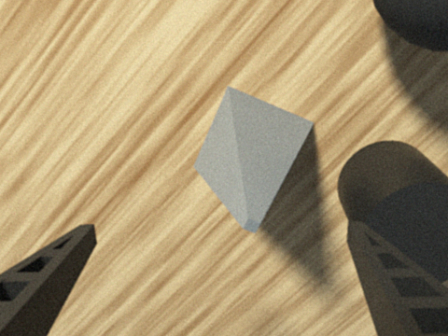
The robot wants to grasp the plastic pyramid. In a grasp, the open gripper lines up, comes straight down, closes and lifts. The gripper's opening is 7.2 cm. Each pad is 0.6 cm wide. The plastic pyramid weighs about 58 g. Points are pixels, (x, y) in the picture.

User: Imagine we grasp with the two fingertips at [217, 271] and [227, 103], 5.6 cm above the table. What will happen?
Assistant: It slips out as the fingers close.
